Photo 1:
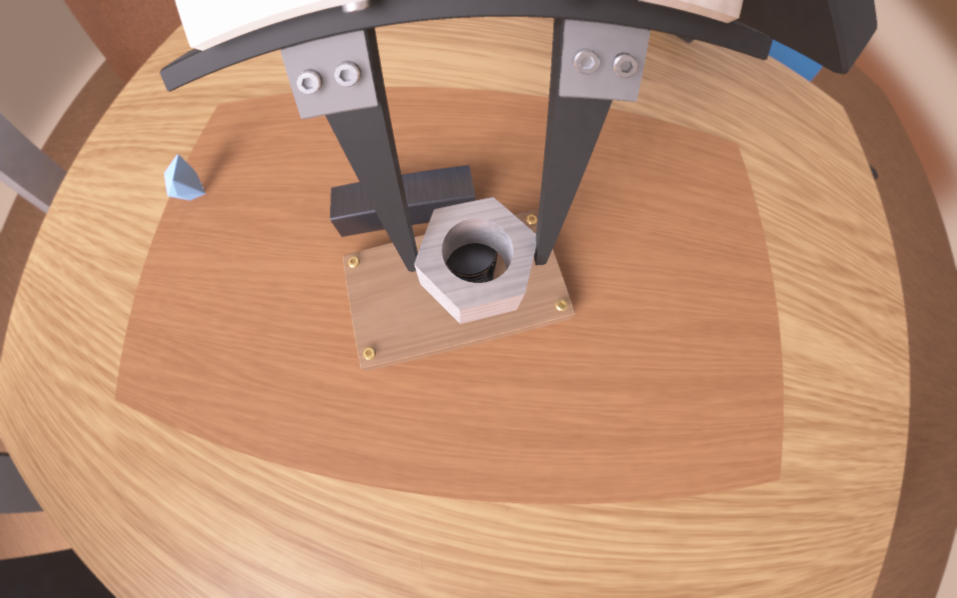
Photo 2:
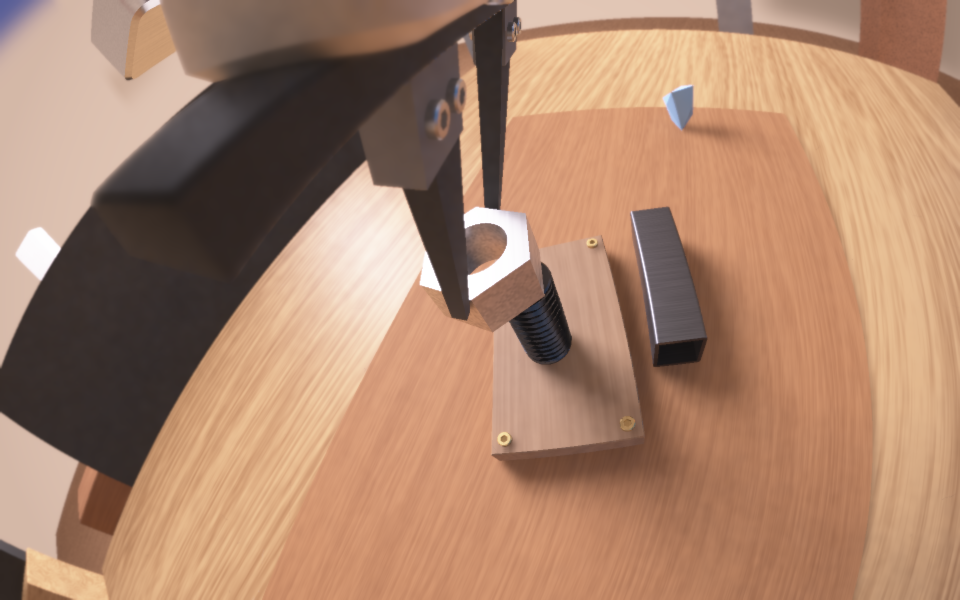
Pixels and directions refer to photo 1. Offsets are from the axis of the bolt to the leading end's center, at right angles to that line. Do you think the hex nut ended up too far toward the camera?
Yes
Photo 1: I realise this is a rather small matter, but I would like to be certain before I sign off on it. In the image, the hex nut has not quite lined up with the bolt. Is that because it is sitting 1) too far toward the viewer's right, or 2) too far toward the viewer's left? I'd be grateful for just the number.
1
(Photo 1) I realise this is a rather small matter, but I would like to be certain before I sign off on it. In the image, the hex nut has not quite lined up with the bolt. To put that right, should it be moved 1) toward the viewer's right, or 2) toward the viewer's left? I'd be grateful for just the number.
2
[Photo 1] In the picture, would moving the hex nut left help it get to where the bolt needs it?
Yes
